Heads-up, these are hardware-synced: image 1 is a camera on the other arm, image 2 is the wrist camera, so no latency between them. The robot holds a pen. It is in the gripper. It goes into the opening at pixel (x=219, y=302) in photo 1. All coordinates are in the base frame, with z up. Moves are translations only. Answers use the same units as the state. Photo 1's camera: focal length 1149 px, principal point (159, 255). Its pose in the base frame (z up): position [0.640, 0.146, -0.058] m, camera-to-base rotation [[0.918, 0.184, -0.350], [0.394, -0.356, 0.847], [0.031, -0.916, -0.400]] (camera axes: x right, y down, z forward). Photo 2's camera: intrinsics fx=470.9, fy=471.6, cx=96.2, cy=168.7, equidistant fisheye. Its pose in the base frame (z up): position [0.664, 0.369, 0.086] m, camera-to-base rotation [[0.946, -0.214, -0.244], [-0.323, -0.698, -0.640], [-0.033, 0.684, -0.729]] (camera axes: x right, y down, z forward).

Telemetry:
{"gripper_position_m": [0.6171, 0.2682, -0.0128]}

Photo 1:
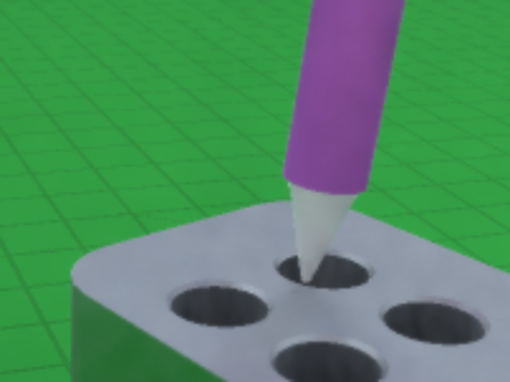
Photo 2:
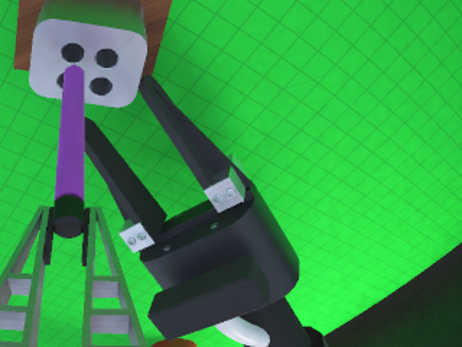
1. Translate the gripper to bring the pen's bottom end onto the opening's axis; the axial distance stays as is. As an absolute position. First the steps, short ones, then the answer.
Now at [0.6171, 0.2682, -0.0128]
Move by [-0.0070, -0.0096, 0.0000]
x: 0.6171 - 0.0070 = 0.6101
y: 0.2682 - 0.0096 = 0.2586
z: -0.0128 + 0.0000 = -0.0128
So: [0.6101, 0.2586, -0.0128]

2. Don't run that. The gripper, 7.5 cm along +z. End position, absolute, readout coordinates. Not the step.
[0.6171, 0.2682, 0.0622]
